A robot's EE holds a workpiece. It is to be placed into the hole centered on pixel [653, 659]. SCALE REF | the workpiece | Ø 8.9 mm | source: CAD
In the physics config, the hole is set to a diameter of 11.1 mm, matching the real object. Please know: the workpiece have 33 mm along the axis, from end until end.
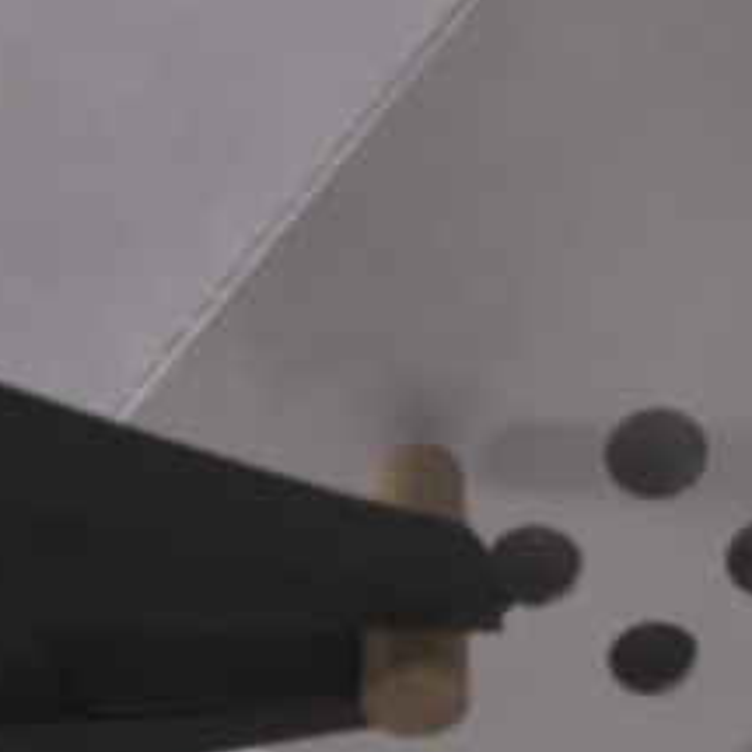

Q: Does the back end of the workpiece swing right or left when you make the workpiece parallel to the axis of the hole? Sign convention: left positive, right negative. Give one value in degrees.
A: 2
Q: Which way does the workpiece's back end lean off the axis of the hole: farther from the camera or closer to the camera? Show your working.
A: If it were straight, the workpiece would be seen about 28° from end-on
It's seen about 35° from end-on
Its back end leans 35 - 28 = 7° farther from the camera, so its leading end points closer to the camera
Final answer: farther
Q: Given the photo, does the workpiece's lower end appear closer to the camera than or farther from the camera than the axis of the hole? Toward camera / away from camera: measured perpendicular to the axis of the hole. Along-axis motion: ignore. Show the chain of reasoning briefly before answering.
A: Leading end at [421, 476], hole at [653, 659]
Gap along the axis ≈ 4.6 mm
Pushed straight in, it lands at [424, 456]
Its miss has a component of 209.5 px closer to the camera
Scale that way ≈ 7.54 px/mm
Offset = 209.5 / 7.54 = 27.8 mm
Final answer: closer
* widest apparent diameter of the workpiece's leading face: 78 px
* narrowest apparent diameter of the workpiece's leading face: 63 px
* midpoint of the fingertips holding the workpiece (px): [453, 625]
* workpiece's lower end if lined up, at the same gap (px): [657, 682]
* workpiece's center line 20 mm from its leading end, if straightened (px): [406, 582]
